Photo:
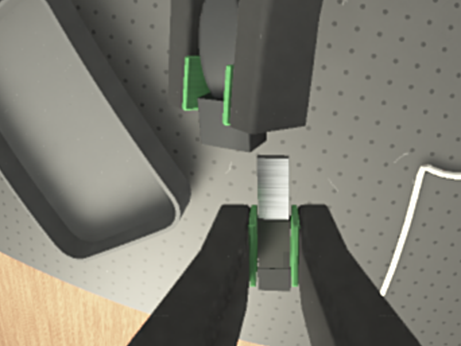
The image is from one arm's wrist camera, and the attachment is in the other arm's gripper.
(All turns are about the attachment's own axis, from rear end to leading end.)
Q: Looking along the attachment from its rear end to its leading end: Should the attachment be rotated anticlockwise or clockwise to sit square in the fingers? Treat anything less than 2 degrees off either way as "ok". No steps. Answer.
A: Clockwise
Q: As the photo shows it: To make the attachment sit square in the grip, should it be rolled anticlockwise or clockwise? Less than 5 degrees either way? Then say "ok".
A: Clockwise
